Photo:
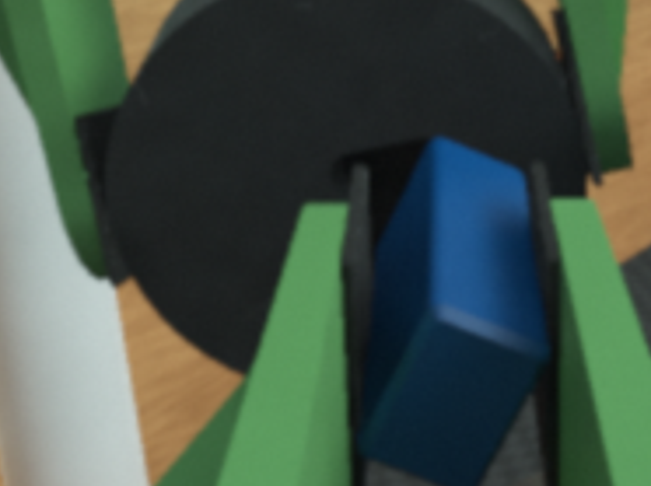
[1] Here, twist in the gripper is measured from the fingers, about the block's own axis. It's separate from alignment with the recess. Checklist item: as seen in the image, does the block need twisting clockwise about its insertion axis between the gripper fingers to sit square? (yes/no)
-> No
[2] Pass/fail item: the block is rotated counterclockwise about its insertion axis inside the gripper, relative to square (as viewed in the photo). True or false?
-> False
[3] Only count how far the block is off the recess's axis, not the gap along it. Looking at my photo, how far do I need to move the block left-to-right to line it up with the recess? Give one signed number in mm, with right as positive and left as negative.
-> -4.8 mm
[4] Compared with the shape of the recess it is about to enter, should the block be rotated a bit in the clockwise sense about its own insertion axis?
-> No
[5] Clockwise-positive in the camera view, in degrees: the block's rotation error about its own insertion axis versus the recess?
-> 37°
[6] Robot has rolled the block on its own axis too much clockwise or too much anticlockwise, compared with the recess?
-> clockwise
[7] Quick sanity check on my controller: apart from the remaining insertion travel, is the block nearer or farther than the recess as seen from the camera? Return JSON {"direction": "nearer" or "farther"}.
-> {"direction": "nearer"}
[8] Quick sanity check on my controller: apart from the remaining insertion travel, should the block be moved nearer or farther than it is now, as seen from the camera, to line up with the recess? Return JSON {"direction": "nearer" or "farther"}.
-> {"direction": "farther"}
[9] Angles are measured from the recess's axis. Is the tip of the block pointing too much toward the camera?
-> No
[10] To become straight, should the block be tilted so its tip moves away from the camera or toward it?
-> It should be tilted so its tip moves toward the camera.
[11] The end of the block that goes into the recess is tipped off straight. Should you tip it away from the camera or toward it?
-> toward
